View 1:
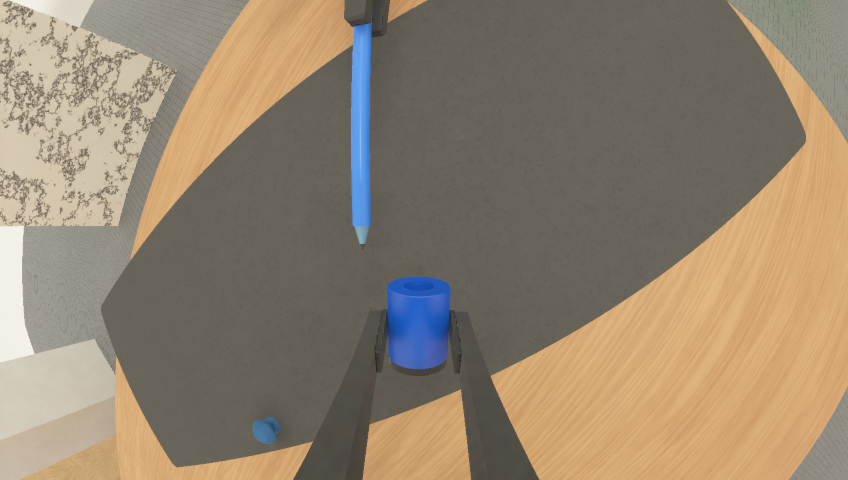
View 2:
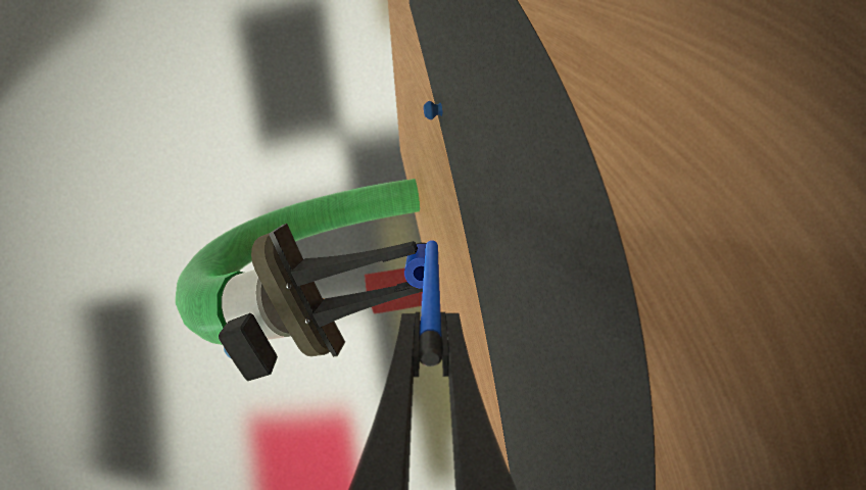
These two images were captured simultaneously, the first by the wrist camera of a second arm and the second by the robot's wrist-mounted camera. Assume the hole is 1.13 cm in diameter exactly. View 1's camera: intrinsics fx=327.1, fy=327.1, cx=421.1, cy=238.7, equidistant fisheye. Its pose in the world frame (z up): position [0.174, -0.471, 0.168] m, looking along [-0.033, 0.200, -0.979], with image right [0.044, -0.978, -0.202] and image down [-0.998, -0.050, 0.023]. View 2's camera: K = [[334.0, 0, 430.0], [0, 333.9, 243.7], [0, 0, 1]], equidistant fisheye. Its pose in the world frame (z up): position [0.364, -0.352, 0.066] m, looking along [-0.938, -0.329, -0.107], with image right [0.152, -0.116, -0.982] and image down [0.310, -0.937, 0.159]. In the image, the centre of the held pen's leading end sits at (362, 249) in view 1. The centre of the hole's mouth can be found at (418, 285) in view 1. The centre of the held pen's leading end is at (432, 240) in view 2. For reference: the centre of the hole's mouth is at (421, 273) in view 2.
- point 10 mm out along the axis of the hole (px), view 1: (419, 259)
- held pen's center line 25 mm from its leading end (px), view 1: (360, 189)
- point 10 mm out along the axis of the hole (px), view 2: (421, 279)
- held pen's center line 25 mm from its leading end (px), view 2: (431, 254)
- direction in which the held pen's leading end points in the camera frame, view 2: [0.01, -0.32, 0.95]
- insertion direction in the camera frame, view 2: [0.00, -0.33, 0.94]
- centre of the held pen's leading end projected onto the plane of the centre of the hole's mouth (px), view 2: (431, 236)
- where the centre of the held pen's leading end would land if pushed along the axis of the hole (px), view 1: (363, 272)
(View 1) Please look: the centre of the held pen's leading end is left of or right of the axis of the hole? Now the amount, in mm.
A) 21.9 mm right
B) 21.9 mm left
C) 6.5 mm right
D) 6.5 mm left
B
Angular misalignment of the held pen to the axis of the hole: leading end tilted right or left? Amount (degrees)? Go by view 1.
1° right
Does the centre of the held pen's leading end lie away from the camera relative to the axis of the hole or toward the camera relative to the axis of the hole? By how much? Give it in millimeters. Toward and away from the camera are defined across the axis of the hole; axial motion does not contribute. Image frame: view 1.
17.8 mm away
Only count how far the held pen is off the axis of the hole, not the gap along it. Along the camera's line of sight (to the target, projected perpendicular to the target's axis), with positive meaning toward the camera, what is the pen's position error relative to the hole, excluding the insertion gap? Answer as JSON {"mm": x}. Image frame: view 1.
{"mm": -17.8}
